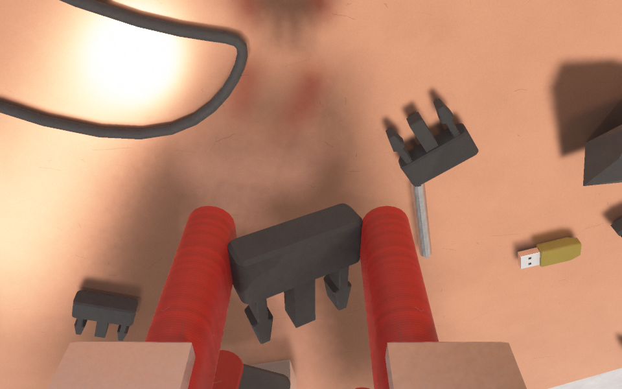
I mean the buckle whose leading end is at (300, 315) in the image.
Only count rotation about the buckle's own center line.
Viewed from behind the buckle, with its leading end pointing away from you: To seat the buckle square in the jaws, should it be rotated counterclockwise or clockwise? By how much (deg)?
clockwise, 28°

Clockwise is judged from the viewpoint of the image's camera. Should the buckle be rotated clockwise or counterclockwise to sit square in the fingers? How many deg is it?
clockwise, 28°
